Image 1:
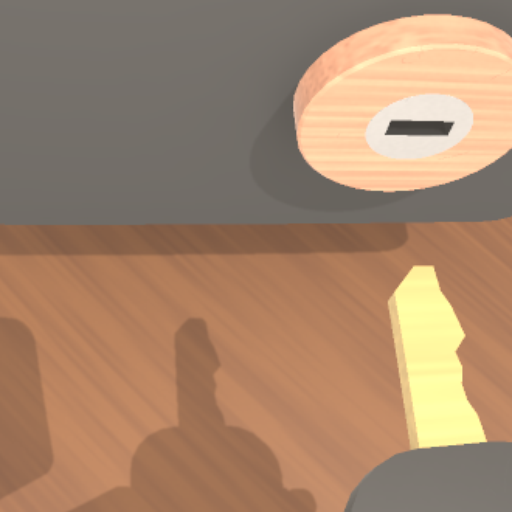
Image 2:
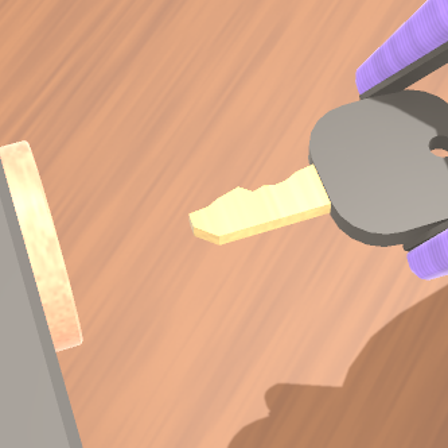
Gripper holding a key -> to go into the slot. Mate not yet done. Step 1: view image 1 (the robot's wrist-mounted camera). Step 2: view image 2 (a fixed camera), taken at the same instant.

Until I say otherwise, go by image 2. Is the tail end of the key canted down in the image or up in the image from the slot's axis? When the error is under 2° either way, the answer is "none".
none

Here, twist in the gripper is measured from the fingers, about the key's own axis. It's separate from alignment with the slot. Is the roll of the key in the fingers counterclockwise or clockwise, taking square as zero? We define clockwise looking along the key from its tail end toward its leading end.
clockwise

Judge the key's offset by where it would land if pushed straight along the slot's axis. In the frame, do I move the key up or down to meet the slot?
up

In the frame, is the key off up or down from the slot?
down

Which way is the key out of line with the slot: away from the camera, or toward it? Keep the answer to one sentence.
It is out of line toward the camera.

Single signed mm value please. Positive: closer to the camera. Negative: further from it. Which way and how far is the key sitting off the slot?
1.9
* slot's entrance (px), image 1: (419, 128)
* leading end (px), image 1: (419, 271)
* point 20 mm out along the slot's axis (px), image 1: (451, 272)
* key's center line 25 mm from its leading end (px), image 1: (458, 492)
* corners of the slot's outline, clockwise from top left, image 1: (390, 119), (454, 121), (447, 136), (384, 134)
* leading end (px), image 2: (191, 224)
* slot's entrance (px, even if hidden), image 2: (54, 241)
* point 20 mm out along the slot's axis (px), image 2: (186, 203)
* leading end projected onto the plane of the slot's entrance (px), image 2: (61, 262)
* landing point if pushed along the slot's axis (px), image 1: (391, 127)

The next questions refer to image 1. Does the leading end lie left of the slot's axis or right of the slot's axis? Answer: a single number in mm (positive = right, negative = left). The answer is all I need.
-3.4

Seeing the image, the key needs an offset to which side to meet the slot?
The right

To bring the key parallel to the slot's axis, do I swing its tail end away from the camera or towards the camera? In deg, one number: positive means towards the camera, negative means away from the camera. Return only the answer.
0
